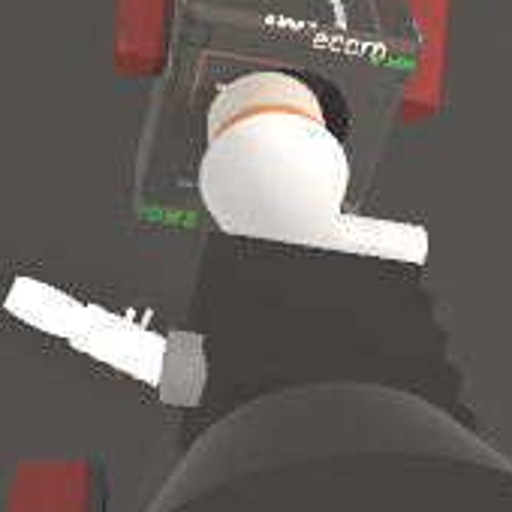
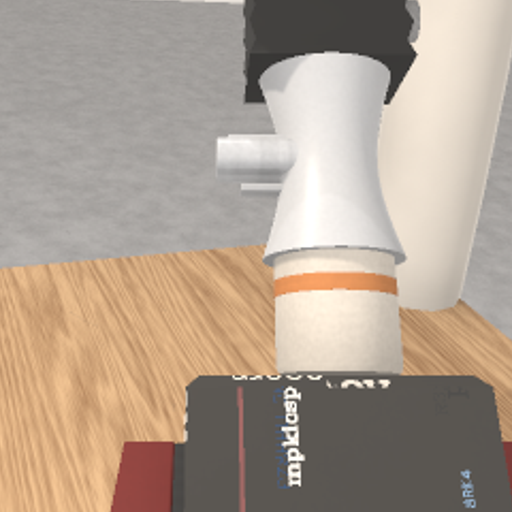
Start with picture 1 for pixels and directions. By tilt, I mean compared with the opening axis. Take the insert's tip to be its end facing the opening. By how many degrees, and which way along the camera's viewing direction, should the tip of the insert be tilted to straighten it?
6° toward the camera

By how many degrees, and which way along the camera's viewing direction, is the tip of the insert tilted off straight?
6° away from the camera

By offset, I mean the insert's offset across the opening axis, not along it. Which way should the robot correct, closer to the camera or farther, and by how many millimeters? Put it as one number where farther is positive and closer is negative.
+3 mm

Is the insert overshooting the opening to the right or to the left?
left

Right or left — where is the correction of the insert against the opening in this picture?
Right

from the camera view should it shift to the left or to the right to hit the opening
to the right
